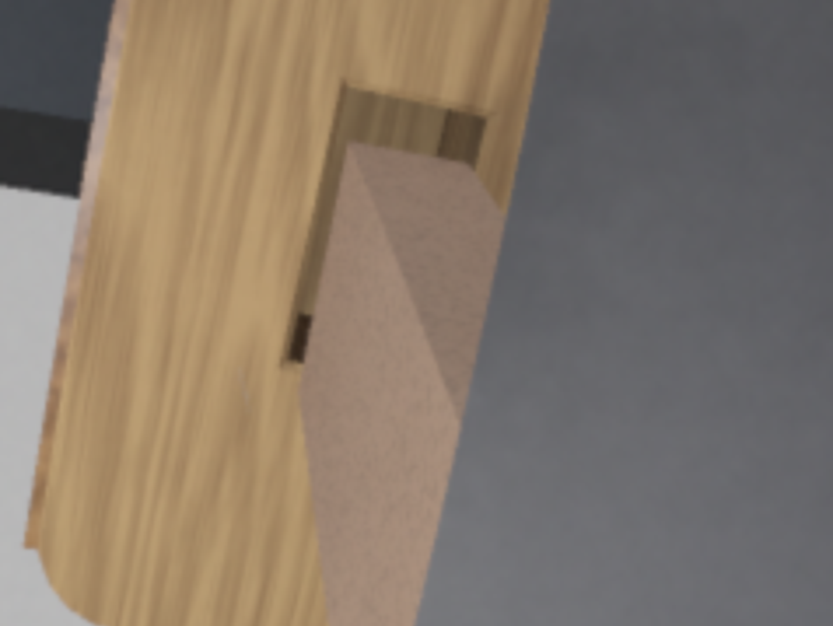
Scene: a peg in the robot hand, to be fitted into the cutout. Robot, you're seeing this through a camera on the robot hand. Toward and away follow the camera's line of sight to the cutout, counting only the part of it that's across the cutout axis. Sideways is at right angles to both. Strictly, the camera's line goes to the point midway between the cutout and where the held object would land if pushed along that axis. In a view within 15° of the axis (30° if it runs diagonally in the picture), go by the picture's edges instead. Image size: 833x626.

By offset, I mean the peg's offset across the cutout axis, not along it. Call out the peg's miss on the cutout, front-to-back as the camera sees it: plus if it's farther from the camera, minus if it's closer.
+3.0 mm
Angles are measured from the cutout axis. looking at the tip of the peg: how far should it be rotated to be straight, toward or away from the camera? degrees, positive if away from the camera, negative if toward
+2°
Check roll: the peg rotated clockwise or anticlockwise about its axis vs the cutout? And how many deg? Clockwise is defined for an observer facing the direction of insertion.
Anticlockwise, 2°
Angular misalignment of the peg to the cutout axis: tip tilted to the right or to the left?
Right
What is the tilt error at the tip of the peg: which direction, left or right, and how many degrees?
Right, 3°
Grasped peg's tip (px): (381, 279)
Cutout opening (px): (387, 241)
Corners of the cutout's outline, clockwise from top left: (348, 87), (489, 119), (422, 389), (287, 363)
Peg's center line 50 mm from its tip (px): (439, 452)
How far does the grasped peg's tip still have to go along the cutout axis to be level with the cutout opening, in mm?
Can't tell exactly from nearly end-on: roughly 0 to 16 mm. A look from the side would settle it.
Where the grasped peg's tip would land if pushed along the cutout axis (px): (378, 274)
